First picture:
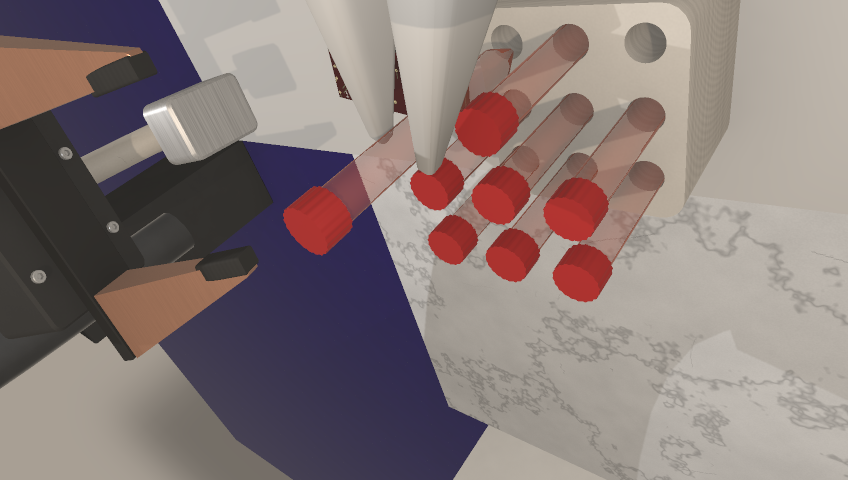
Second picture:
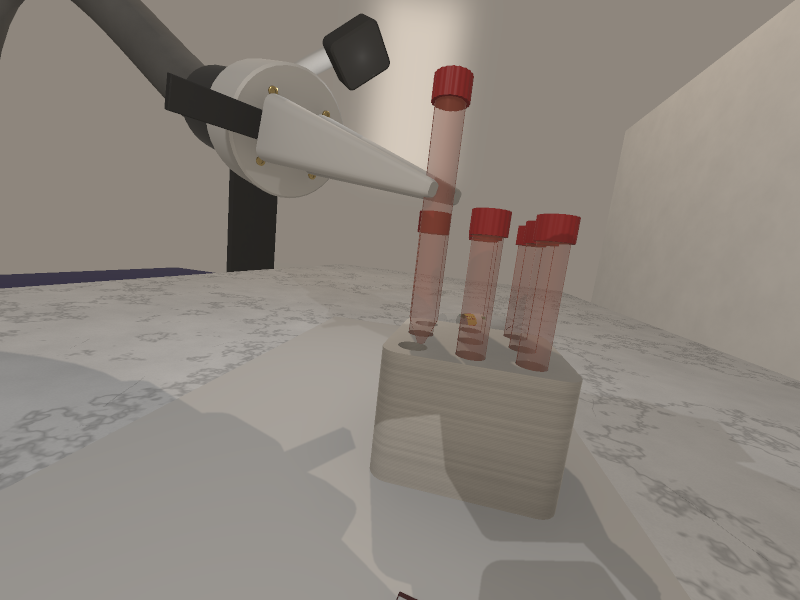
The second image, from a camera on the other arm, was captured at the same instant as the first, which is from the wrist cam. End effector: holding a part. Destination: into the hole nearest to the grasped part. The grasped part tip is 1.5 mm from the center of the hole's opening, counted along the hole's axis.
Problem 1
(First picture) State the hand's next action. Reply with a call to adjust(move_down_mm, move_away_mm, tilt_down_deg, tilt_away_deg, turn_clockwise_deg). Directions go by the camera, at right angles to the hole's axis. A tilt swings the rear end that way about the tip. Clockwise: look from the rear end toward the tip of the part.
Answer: adjust(-3.3, -0.3, 0, 0, 0)
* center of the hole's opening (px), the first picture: (506, 42)
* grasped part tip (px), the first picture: (509, 52)
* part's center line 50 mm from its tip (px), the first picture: (427, 124)
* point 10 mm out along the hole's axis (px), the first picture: (491, 55)
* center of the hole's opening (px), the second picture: (412, 346)
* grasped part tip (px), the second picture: (420, 342)
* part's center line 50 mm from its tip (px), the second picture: (435, 221)
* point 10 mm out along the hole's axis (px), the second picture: (415, 322)
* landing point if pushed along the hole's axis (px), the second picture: (420, 346)
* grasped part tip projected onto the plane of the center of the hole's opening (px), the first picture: (512, 50)
